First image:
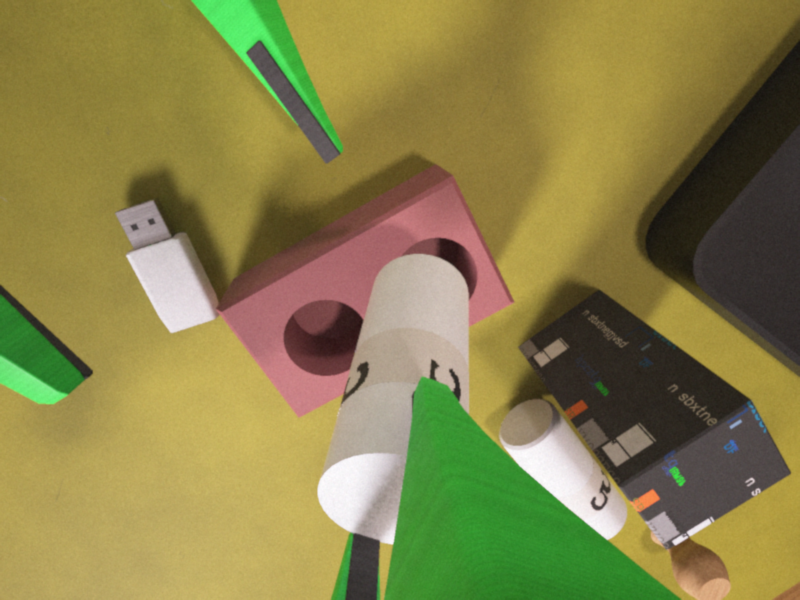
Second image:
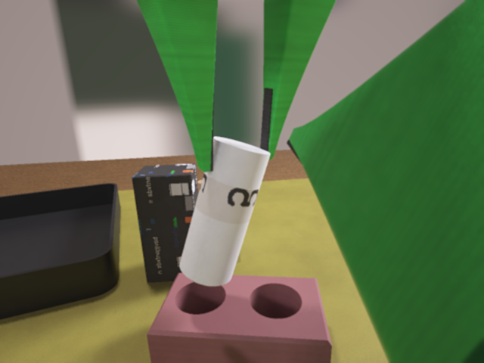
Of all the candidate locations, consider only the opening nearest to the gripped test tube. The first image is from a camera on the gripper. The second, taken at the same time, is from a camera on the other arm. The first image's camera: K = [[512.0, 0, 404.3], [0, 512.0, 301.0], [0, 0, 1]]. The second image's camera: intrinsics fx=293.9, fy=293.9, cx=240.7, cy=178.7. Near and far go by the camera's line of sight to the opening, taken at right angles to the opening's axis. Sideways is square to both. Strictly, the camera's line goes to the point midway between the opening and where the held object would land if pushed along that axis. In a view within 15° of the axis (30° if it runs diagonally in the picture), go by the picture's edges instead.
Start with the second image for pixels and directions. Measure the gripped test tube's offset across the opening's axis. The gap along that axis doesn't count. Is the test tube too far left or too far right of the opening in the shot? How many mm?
Right, 3 mm
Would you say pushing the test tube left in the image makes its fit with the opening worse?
No
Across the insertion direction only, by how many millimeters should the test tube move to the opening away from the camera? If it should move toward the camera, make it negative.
+7 mm
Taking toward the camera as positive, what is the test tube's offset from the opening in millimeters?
7 mm
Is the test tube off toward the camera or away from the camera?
toward the camera
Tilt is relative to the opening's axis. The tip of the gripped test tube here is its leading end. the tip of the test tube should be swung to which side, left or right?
right
